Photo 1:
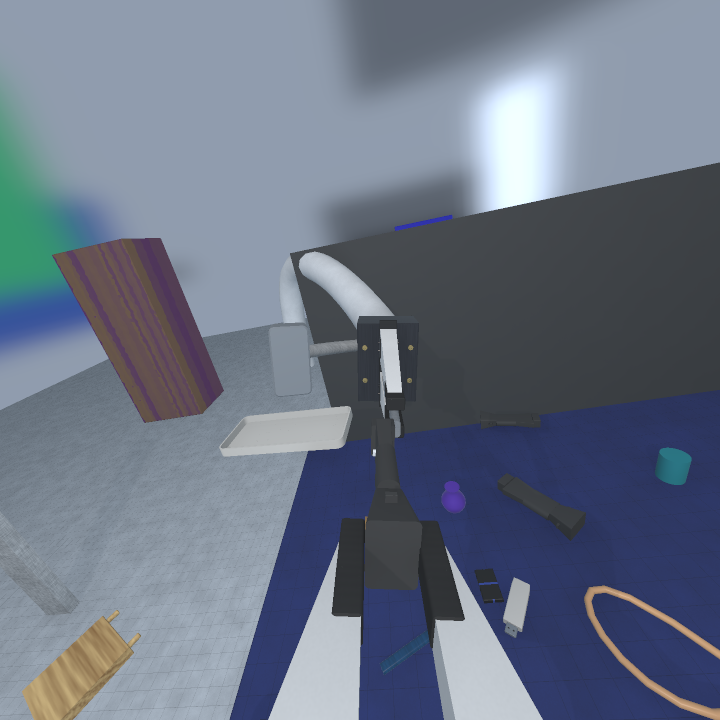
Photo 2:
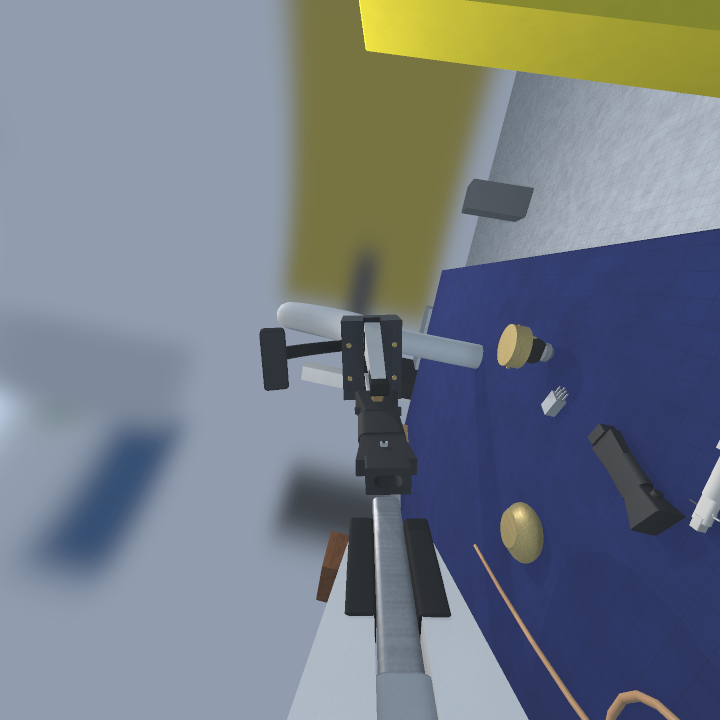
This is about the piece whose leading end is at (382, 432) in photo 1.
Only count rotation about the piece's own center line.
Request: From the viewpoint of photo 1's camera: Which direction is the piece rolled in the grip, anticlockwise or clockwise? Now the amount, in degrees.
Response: 0°
